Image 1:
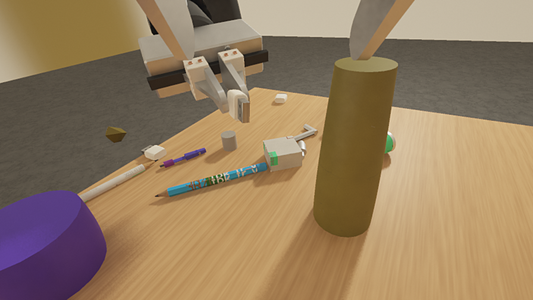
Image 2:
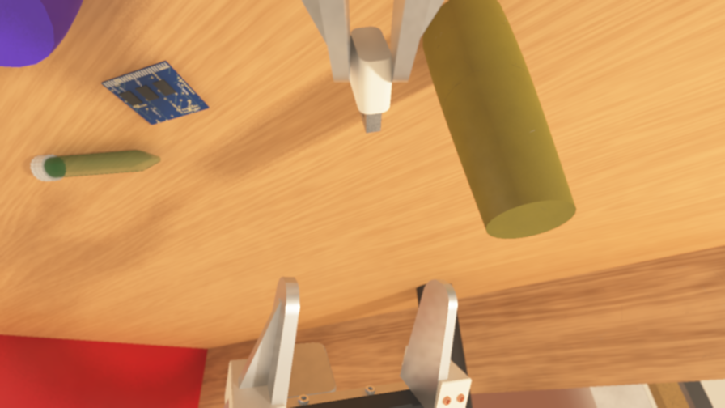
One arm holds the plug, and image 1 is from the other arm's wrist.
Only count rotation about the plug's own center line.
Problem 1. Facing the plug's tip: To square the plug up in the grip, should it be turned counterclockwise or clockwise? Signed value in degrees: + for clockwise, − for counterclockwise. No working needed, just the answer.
-12
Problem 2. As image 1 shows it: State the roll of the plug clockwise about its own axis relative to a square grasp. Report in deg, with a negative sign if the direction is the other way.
12
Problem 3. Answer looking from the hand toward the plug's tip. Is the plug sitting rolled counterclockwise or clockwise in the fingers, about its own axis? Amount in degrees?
Counterclockwise, 12°
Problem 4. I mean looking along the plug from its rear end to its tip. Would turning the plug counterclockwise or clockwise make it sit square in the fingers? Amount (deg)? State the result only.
Clockwise, 12°
